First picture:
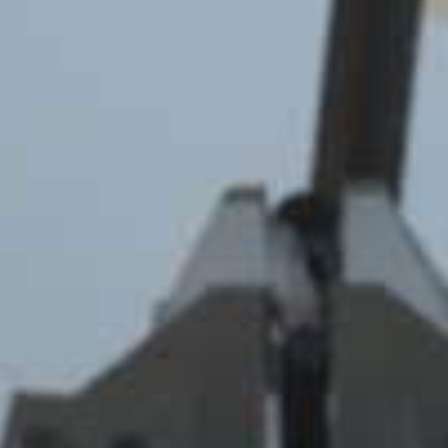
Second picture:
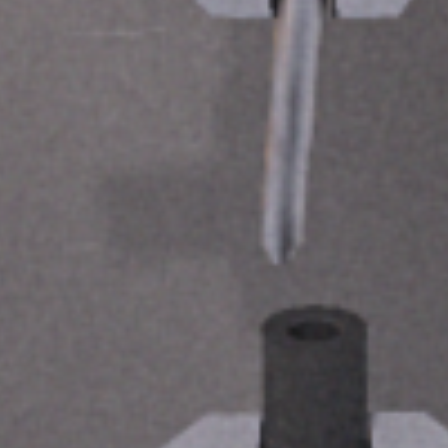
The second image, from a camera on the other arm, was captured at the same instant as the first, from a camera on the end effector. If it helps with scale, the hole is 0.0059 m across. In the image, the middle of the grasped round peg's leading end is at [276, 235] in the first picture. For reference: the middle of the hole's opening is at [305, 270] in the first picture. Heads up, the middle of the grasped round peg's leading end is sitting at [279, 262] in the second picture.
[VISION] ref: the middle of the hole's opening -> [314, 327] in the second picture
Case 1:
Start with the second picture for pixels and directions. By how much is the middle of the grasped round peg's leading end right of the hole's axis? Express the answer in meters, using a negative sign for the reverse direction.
-0.004

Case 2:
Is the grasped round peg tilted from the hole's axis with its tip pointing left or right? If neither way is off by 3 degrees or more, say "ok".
left

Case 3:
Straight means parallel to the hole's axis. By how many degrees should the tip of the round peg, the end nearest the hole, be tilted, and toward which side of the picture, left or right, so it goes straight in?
5° to the right

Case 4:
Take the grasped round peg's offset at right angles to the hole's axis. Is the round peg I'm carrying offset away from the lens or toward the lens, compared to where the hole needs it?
It's offset away from the lens.

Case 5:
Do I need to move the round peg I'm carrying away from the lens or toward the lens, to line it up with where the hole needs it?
I need to move it toward the lens.
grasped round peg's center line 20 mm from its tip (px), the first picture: [287, 276]
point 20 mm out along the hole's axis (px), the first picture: [306, 316]
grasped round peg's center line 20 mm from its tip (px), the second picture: [293, 102]
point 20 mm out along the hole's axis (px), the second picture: [313, 163]
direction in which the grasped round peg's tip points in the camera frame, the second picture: [-0.08, 0.99, 0.12]
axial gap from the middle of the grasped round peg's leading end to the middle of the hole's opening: 0.005 m
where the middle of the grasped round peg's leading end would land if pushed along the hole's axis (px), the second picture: [280, 299]
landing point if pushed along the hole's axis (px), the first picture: [276, 225]
